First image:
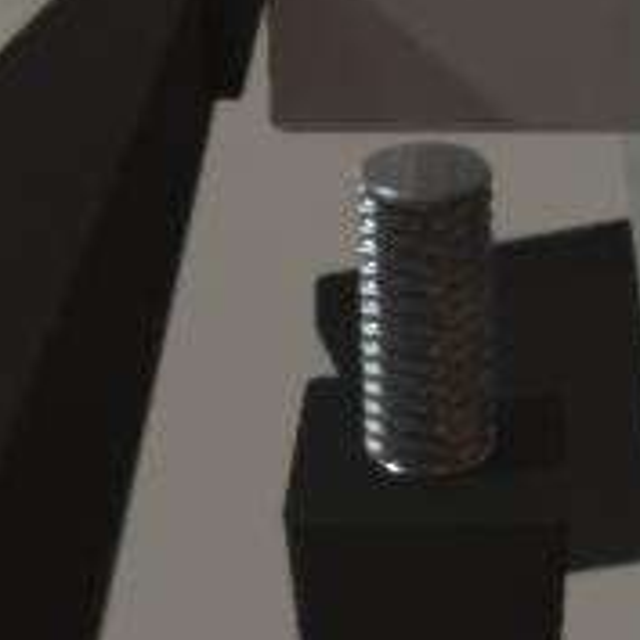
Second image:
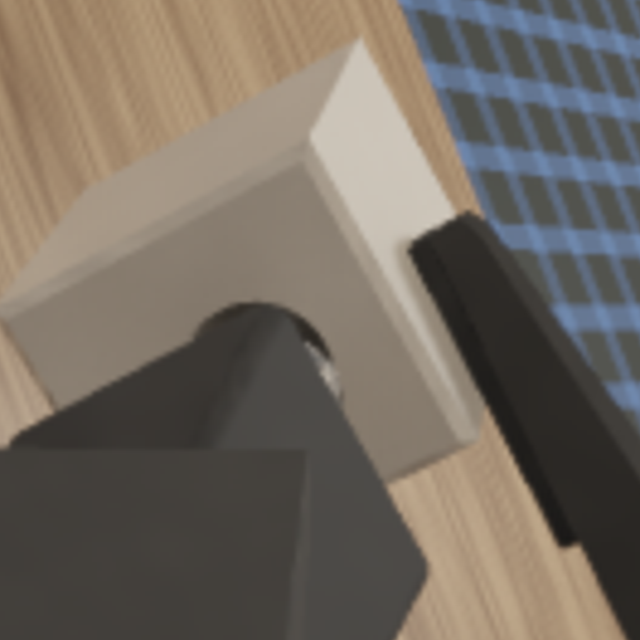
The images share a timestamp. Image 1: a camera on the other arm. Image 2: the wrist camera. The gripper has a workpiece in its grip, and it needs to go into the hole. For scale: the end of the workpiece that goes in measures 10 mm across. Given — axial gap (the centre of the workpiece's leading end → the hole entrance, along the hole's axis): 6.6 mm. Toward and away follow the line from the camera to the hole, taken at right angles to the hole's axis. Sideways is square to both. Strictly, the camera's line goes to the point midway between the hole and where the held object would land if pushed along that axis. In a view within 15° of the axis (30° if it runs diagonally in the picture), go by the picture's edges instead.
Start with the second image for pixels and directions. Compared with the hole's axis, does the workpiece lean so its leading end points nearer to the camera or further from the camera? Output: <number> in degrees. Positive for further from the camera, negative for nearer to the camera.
+1

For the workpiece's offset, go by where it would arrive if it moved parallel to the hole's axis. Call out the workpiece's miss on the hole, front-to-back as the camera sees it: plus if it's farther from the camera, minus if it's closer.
-1.4 mm

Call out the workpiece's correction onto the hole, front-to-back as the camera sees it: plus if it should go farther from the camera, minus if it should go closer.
+1.4 mm

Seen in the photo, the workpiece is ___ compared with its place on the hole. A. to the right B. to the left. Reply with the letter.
A

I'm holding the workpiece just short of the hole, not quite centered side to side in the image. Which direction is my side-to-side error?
Rightward.

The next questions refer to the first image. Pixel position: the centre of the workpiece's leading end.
[423, 166]

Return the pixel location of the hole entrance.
[454, 77]

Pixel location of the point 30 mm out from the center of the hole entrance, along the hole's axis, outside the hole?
[457, 457]

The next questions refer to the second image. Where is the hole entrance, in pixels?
[258, 376]

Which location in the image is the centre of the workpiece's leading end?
[276, 399]

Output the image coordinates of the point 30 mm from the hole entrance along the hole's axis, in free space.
[191, 533]

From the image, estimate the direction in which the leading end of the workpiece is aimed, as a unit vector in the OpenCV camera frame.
[0.13, -0.41, 0.90]

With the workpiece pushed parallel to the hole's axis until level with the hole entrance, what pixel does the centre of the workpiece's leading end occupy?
[288, 369]

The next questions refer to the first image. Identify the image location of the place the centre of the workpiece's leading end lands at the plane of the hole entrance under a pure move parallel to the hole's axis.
[422, 79]
